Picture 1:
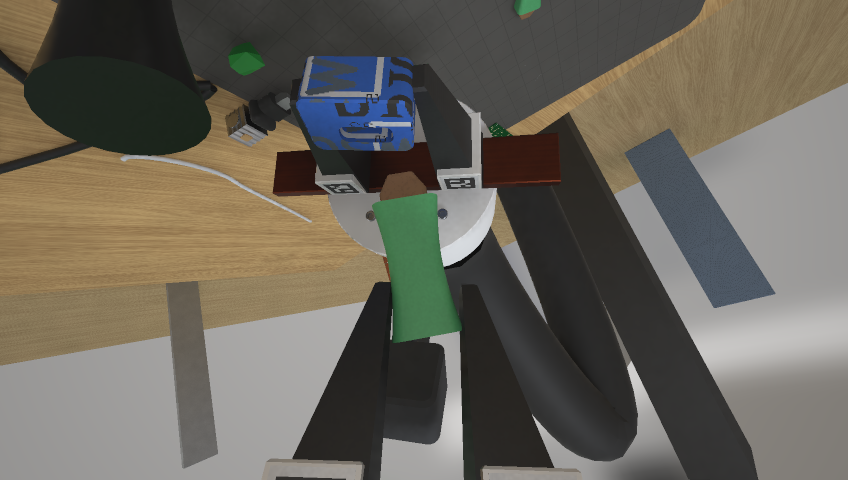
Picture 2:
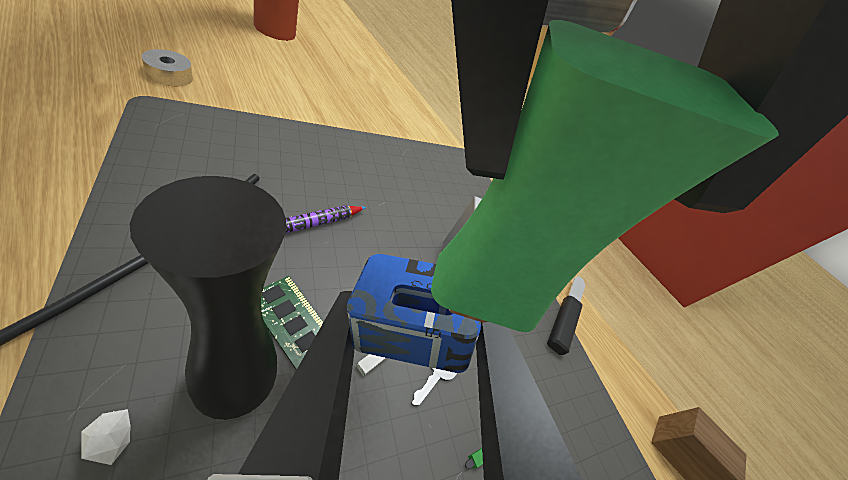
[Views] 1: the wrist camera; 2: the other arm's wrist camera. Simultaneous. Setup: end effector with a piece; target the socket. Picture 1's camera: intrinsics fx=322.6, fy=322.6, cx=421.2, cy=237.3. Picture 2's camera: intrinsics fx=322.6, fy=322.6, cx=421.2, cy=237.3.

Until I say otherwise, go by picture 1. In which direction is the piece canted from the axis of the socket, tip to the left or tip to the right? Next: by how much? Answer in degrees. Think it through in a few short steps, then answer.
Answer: Tip at (400, 174)
30 mm back along its center line: (416, 270)
If it were straight, that would be at (394, 268)
The difference has a component of 23.4 px to the right
At about 3.55 px/mm, that's 23.4 / 3.55 = 6.6 mm
Its tail end leans asin(6.6 / 30) = 13° that way, so its tip points to the left
Answer: Left, 13°
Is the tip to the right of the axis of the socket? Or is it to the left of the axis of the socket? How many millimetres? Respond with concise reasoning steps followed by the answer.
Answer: Tip at (400, 174), socket at (366, 135)
Gap along the axis ≈ 8.6 mm
Pushed straight in, it lands at (401, 151)
Its miss has a component of 36.3 px to the right
Scale that way ≈ 3.29 px/mm
Offset = 36.3 / 3.29 = 11.0 mm
Answer: Right, 11.0 mm
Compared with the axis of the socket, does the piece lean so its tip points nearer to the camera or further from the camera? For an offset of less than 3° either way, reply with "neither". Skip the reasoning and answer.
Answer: Nearer
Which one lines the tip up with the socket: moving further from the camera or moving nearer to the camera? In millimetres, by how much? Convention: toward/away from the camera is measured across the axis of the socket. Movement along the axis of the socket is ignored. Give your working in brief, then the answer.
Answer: Picture 1: tip at (400, 174), socket at (366, 135)
Picture 2: tip at (467, 311), socket at (423, 299)
Let g be the gap along the axis, d the offset away from picture 1's camera, and s the offset to the right in picture 1
s ≈ 11.0 mm
In picture 1 it looks 10.0 mm out along the axis: 0.78 g + 0.62 d - 0.04 s = 10.0
In picture 2 it looks -1.4 mm out along the axis: 0.62 g - 0.75 d - 0.21 s = -1.4
Solving: g = 8.7 mm, d = 5.9 mm
Answer: Nearer, 5.9 mm
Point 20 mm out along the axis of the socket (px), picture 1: (359, 194)
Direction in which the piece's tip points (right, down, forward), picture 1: [-0.17, -0.96, 0.22]
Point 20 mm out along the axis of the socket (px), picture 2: (430, 235)
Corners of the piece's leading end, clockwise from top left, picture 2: (450, 299), (486, 311), (485, 323), (448, 311)
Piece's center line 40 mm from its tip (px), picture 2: (595, 148)
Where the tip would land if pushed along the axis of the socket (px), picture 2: (461, 335)
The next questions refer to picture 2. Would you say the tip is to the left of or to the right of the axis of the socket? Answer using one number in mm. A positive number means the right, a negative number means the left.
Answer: 9.9
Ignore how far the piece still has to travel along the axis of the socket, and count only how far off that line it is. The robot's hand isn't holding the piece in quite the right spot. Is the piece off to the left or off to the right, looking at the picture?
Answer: It's off to the right.
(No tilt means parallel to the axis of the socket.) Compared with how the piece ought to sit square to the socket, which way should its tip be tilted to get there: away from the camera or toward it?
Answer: Toward it
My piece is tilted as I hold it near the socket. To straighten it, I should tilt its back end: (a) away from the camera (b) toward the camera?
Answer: a
